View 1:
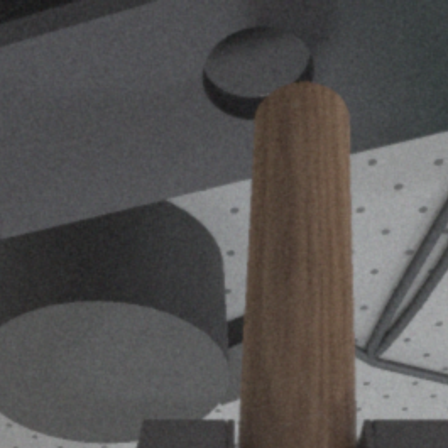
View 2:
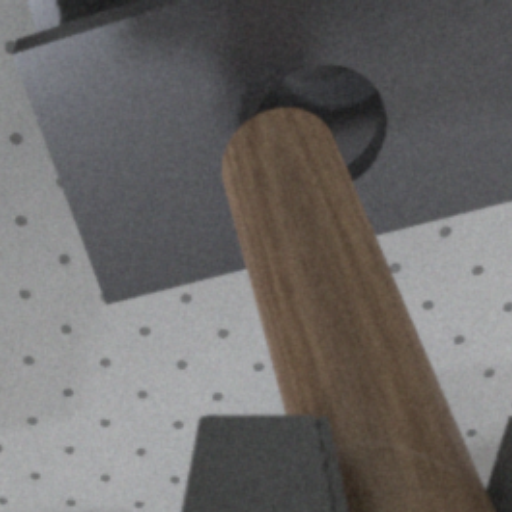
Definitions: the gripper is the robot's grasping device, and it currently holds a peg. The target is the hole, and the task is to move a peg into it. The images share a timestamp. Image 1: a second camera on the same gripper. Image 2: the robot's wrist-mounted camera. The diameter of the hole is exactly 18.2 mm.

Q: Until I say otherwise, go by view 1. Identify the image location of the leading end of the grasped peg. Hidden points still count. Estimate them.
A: [301, 114]
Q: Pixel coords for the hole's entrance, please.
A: [257, 75]
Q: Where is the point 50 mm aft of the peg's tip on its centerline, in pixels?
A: [298, 368]
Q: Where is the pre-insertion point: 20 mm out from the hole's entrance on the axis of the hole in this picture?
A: [265, 165]
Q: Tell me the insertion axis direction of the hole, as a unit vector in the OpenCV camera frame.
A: [-0.02, -0.87, 0.48]
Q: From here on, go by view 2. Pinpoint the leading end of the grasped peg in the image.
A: [276, 155]
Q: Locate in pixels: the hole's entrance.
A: [319, 132]
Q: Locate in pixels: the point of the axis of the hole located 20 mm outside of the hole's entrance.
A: [336, 201]
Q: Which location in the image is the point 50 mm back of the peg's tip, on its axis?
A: [361, 401]
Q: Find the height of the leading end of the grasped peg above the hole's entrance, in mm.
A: 8.5 mm
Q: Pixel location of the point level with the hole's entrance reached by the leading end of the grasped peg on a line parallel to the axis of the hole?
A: [271, 128]
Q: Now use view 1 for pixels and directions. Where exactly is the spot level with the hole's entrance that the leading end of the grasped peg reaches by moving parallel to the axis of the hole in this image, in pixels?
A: [297, 77]
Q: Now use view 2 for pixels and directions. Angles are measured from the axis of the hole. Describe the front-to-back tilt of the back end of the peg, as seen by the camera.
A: Leaning away from the camera
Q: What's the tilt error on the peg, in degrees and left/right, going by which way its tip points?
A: 4.4° left
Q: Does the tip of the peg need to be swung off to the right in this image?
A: Yes.
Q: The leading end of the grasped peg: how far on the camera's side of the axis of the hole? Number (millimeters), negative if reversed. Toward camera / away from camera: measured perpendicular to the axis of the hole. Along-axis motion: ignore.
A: 2.4
